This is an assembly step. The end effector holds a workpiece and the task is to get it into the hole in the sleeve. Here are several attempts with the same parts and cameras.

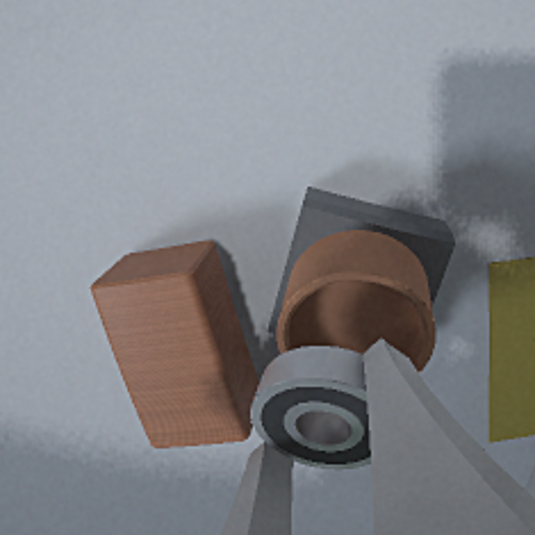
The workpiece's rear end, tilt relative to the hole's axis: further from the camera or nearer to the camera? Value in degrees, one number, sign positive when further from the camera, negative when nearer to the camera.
8
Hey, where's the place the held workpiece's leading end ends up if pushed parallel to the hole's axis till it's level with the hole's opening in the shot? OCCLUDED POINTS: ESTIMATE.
(334, 361)
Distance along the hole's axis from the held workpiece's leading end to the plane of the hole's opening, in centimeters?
1.39 cm

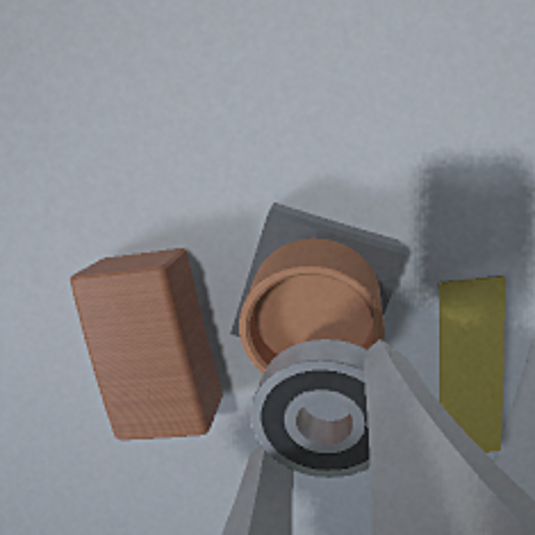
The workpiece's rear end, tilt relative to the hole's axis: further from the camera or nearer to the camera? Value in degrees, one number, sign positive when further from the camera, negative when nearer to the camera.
-1
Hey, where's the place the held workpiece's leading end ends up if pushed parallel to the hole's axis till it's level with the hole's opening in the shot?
(331, 349)
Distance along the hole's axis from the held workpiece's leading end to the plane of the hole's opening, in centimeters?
2.55 cm

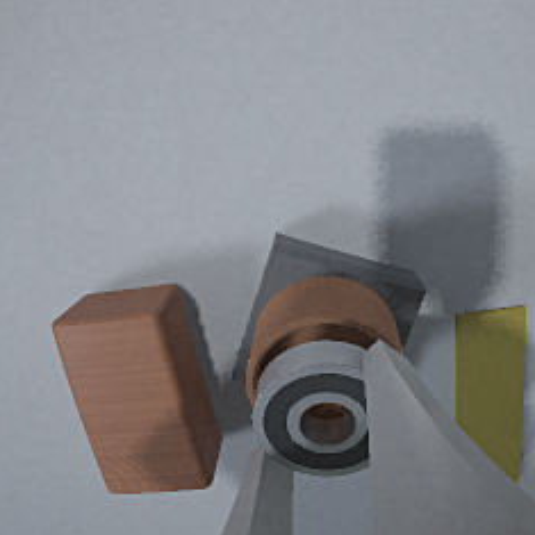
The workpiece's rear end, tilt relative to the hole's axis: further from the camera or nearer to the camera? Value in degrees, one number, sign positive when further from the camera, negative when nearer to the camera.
0
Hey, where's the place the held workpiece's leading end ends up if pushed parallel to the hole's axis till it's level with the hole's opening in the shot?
(326, 386)
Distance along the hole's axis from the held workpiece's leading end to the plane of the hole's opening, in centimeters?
0.59 cm

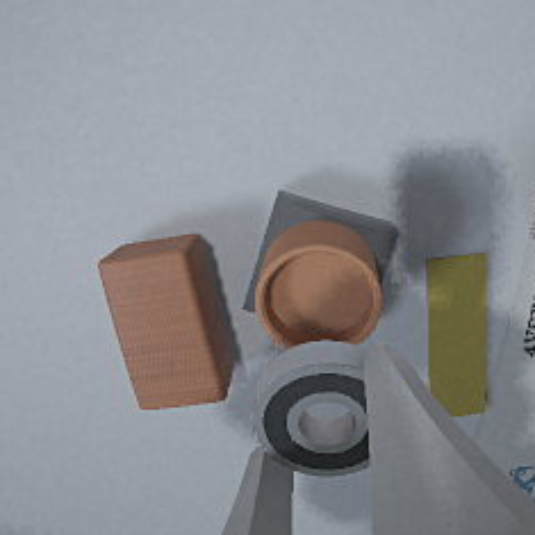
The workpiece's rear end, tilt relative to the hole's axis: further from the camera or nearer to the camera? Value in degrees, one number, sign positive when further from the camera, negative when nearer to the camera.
0
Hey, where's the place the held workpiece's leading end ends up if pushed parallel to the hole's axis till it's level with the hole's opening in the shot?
(325, 309)
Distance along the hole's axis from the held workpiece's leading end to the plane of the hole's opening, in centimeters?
4.94 cm
